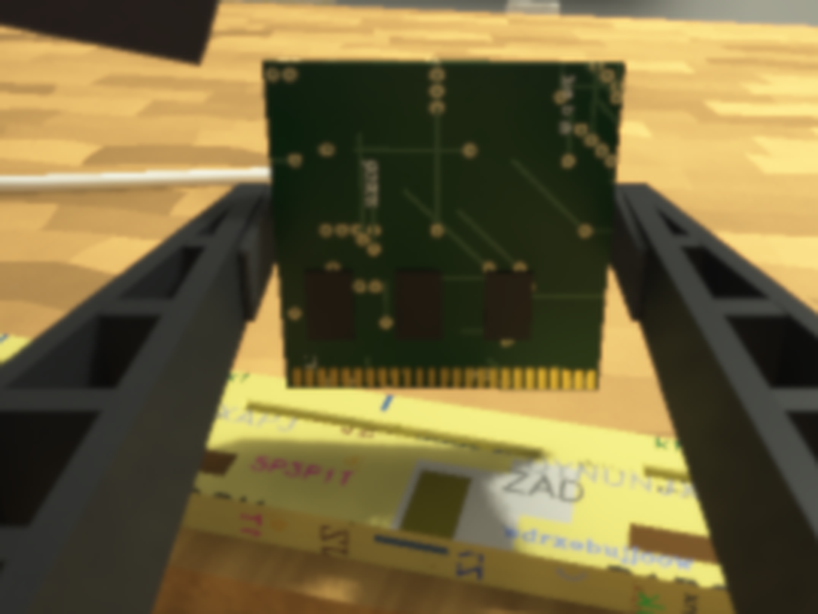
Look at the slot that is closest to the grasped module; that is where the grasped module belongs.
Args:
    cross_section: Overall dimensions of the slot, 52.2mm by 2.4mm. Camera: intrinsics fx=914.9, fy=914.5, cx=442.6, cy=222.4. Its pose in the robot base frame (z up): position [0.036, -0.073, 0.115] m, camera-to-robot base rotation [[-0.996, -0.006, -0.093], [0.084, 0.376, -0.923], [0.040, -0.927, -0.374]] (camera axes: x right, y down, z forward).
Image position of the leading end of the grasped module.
(442, 387)

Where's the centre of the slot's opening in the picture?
(387, 428)

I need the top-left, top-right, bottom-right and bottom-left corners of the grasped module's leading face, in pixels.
(291, 384), (593, 385), (594, 390), (289, 389)

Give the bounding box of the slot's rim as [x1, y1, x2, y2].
[241, 401, 541, 457]

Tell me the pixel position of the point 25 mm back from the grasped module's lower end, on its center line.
(442, 250)

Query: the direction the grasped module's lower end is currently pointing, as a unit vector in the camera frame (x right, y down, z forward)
[0.00, 0.92, 0.40]

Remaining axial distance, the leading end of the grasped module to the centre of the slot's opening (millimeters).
9.2 mm

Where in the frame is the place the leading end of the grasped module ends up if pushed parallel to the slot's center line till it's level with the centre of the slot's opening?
(440, 434)

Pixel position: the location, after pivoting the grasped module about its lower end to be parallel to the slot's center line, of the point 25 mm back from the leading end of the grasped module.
(448, 249)

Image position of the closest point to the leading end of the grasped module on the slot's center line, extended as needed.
(388, 381)

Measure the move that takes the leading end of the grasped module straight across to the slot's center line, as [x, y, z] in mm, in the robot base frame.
[8.8, -1.9, 0.0]

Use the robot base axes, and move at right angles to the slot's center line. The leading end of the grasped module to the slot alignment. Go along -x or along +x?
+x

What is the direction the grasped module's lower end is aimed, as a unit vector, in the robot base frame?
[-0.04, -0.02, -1.00]

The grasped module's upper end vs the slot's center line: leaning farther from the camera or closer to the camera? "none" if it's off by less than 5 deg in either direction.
none

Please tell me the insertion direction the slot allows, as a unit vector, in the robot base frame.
[0.00, 0.00, -1.00]

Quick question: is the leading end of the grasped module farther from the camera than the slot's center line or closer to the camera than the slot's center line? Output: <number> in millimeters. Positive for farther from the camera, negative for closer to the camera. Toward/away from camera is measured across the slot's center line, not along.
-1.3

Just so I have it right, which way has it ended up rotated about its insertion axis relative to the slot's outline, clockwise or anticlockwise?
Anticlockwise

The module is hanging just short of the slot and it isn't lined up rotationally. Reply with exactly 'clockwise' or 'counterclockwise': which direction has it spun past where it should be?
counterclockwise

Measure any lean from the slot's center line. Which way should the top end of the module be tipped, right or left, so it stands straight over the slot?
It should be tipped right.
